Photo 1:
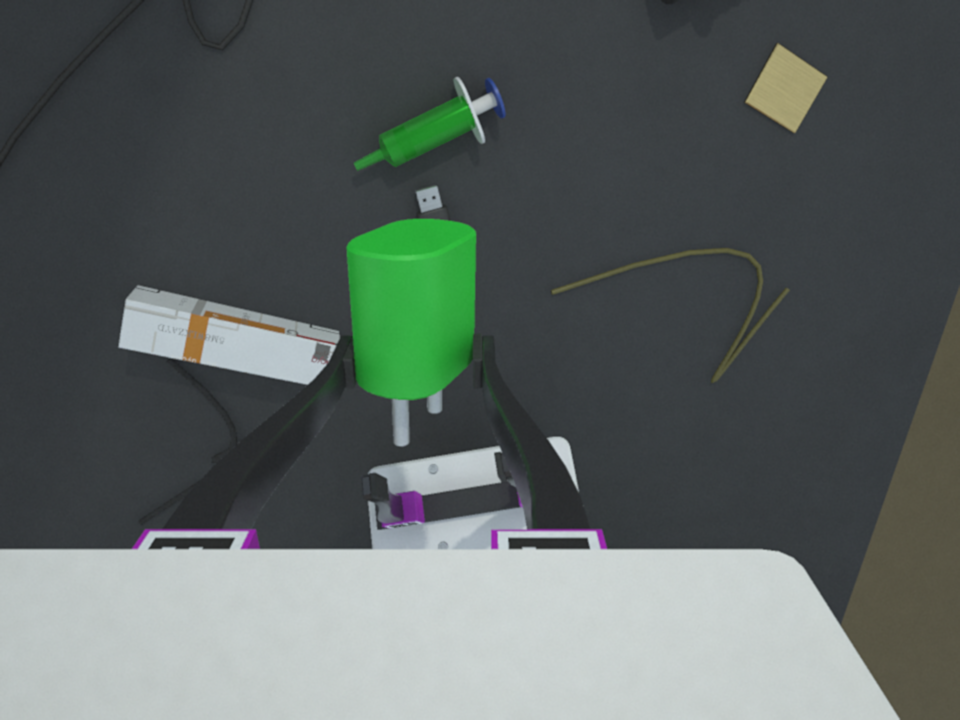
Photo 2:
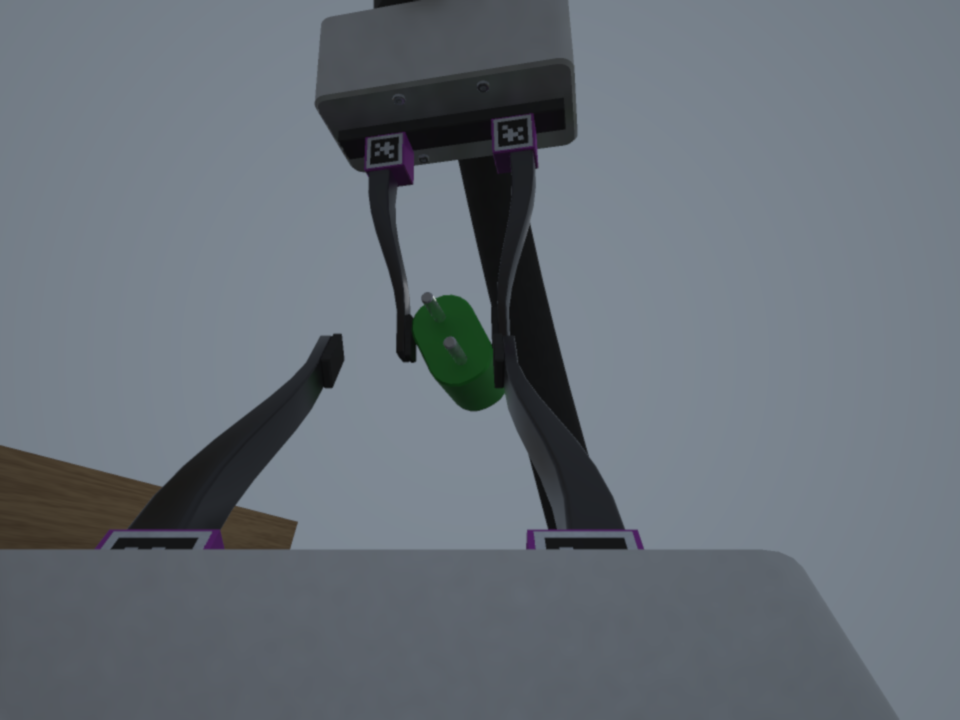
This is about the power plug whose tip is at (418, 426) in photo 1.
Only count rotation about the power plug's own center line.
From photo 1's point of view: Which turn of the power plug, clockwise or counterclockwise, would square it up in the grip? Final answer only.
counterclockwise
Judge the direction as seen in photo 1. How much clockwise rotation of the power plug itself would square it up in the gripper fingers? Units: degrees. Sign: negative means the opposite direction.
-25
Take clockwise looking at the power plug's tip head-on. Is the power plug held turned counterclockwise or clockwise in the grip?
counterclockwise
